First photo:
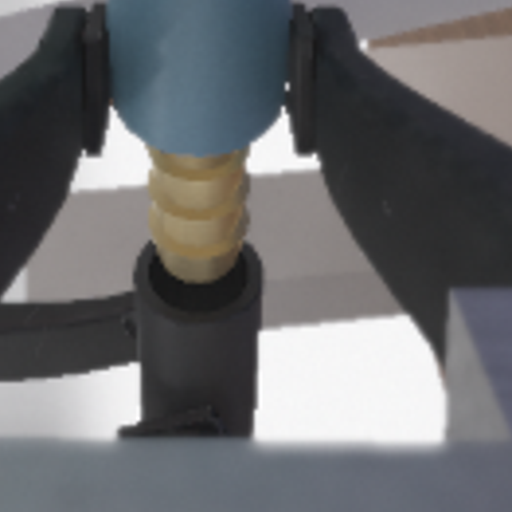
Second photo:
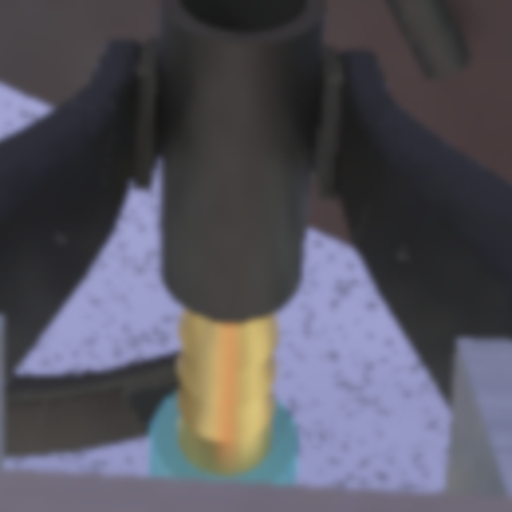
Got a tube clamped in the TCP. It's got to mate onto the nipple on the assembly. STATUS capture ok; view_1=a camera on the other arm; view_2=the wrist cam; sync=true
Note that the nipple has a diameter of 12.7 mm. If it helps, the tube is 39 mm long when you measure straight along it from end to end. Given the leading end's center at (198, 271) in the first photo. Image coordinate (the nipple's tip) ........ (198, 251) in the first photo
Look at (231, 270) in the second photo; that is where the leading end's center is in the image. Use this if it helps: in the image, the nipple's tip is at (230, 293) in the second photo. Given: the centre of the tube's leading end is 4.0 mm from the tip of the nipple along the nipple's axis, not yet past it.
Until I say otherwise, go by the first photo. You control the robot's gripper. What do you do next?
It's lined up and straight, so slide it straight on.
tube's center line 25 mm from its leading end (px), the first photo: (198, 386)
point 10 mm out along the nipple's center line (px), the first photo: (198, 301)
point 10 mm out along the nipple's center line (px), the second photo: (233, 233)
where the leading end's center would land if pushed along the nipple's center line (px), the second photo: (230, 293)
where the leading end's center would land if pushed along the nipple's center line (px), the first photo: (198, 251)
